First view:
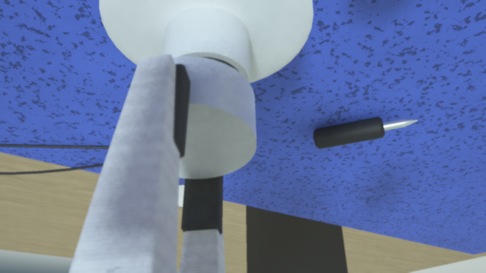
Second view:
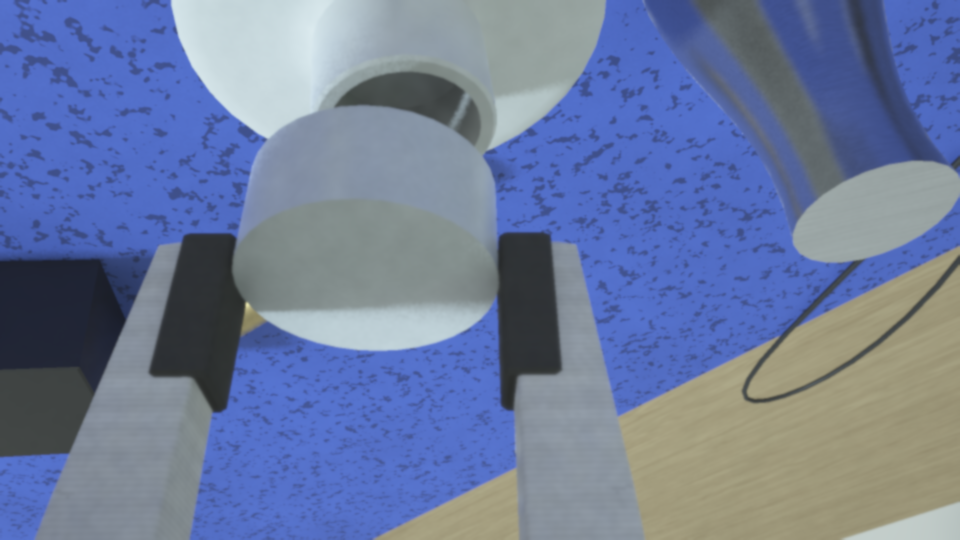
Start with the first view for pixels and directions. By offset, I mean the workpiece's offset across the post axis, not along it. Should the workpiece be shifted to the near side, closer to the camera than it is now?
No
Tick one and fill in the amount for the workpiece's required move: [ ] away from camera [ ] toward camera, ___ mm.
Away from camera, 4 mm
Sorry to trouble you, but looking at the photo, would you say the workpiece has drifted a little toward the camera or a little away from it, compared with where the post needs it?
toward
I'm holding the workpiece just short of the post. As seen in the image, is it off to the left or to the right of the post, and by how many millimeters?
To the left, 2 mm
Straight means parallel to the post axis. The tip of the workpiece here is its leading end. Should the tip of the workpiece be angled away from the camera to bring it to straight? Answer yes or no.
no
